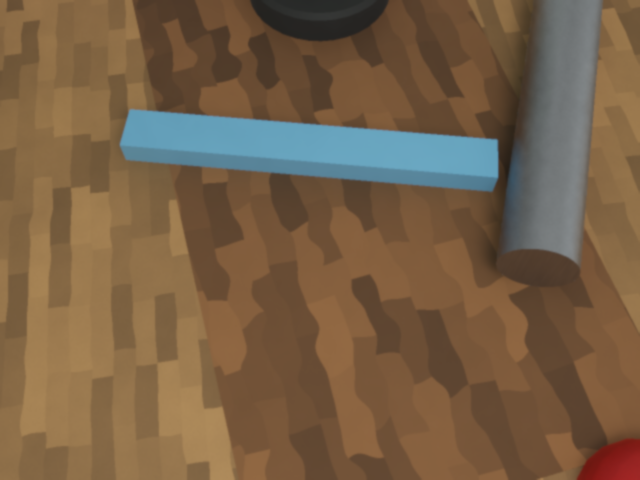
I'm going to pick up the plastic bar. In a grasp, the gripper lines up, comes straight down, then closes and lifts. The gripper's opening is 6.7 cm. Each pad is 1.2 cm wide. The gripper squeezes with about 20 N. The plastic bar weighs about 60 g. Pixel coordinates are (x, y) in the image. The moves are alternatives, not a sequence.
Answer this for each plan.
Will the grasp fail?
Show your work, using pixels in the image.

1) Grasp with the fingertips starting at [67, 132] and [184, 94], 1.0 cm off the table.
Way in: clear.
The fingers overlap it by 0.4 cm from their tips.
They only catch its edge, so the first finger pushes it aside.
Answer: Yes.

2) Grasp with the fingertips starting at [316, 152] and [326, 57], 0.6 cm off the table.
Way in: a finger hits the plastic bar at [325, 147].
Answer: Yes.

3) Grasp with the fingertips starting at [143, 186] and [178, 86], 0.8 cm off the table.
Way in: clear.
The fingers overlap it by 0.6 cm from their tips.
Width at the pads: 2.4 cm
Once gripped, the pads press on it head-on.
Weight: about 60 g
Center of mass: [309, 150], 8.1 cm horizontally from the middle of where it's gripped
The pads can hold that.
Answer: No.

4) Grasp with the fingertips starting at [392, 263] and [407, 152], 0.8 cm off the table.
Way in: a finger hits the plastic bar at [398, 142].
Answer: Yes.

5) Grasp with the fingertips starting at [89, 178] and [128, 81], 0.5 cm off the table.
Way in: clear.
Between the pads: nothing. They close 0.5 cm to the side of it.
Answer: Yes.
